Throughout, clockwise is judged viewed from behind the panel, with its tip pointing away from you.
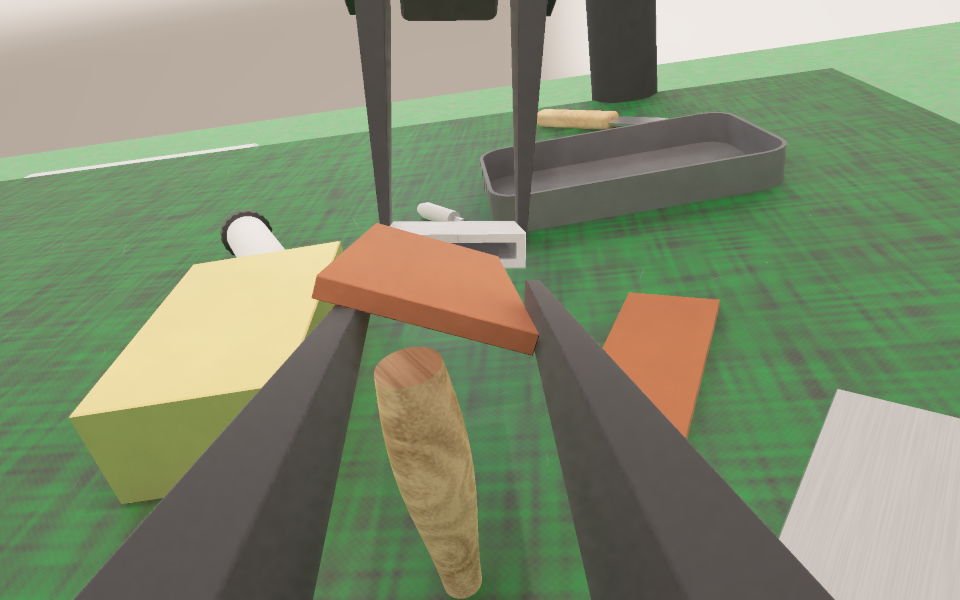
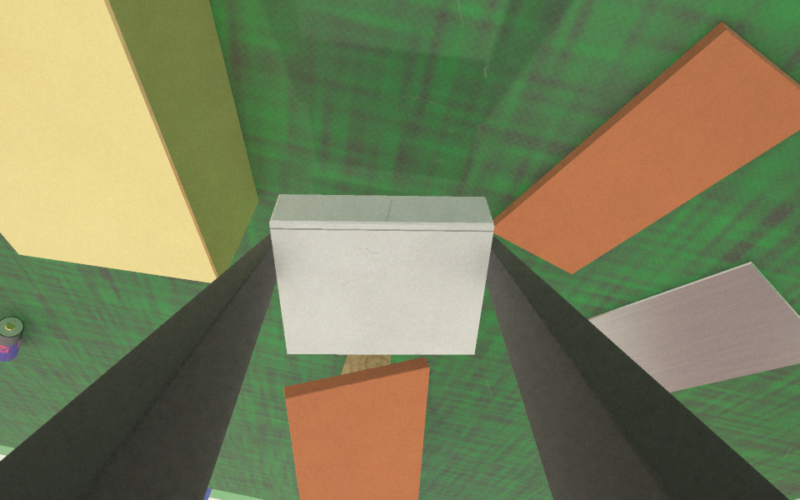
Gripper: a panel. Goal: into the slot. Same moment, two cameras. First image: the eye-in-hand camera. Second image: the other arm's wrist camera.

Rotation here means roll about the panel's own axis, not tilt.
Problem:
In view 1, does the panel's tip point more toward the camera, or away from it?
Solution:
away
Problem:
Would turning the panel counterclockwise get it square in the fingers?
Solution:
yes
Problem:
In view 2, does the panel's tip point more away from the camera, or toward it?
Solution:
toward
